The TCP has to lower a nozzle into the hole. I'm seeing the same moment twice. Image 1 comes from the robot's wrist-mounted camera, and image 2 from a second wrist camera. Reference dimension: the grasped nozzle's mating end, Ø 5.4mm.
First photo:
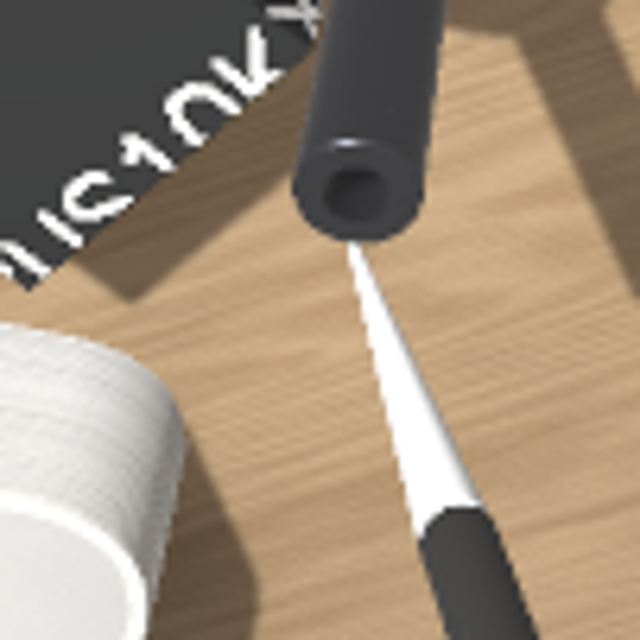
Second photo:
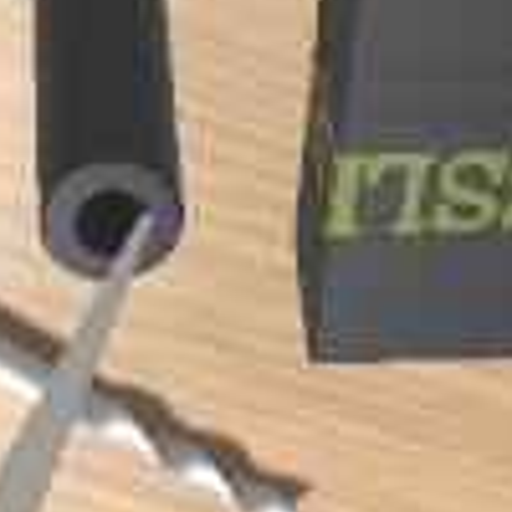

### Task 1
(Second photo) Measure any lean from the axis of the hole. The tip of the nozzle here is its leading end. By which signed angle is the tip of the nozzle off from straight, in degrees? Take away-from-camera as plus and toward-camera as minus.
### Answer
+2°

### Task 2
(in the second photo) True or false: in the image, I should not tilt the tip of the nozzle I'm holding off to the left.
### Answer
False

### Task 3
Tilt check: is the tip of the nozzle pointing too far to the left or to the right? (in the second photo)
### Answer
right

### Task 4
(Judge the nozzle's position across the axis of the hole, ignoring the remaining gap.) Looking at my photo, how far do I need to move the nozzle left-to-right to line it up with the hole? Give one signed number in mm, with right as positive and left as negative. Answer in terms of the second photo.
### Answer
-3 mm

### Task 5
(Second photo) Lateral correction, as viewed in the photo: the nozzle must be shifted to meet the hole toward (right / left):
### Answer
Left

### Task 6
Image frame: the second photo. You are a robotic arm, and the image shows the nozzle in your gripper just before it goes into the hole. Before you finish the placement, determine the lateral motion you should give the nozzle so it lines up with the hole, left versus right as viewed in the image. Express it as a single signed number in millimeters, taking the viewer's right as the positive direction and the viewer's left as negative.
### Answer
-3 mm

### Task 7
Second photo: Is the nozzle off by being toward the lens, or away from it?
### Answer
Toward the lens, 2 mm.

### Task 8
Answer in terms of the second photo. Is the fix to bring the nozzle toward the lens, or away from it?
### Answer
Away from the lens, 2 mm.
